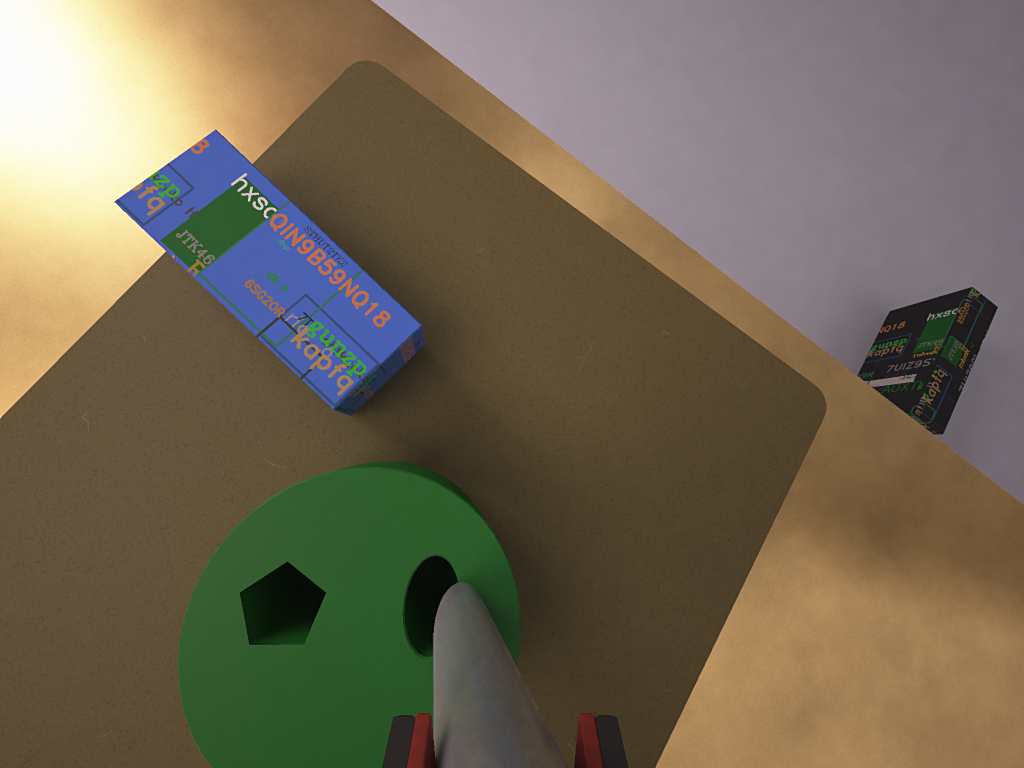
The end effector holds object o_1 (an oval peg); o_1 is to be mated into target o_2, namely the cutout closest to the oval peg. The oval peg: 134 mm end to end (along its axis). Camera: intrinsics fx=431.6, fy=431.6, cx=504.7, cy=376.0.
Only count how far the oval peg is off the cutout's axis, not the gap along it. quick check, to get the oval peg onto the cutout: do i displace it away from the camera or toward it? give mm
toward the camera, 9.2 mm

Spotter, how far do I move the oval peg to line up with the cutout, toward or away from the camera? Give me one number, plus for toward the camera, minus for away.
+9.2 mm

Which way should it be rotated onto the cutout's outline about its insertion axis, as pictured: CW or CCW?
CW

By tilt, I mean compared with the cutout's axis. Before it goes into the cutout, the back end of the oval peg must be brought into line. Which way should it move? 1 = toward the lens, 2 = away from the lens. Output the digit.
2

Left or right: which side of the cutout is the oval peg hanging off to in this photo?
right
